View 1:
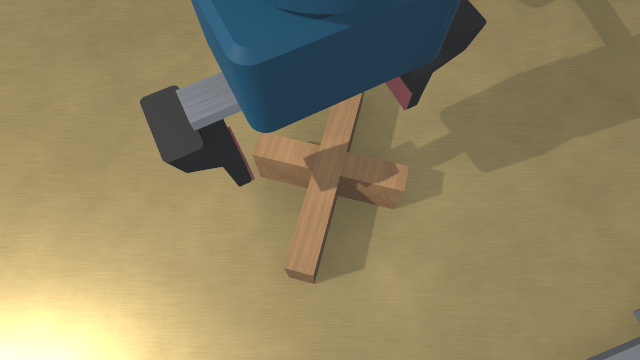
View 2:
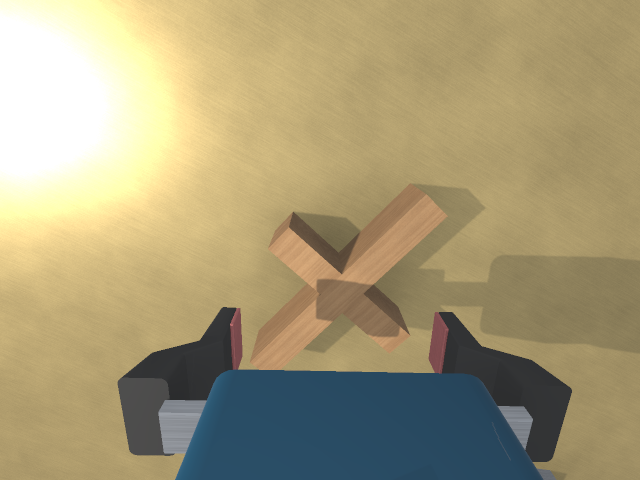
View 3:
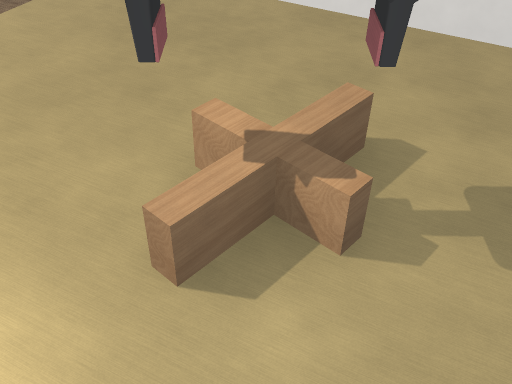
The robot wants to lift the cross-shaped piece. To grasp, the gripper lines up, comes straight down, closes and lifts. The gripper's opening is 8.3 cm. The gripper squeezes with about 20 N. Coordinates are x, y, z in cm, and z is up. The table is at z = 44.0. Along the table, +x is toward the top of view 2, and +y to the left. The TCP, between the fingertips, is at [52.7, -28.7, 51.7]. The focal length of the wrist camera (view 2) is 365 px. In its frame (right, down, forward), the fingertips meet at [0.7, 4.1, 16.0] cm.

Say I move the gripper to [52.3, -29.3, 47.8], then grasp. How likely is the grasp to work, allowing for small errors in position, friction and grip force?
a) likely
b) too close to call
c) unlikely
c
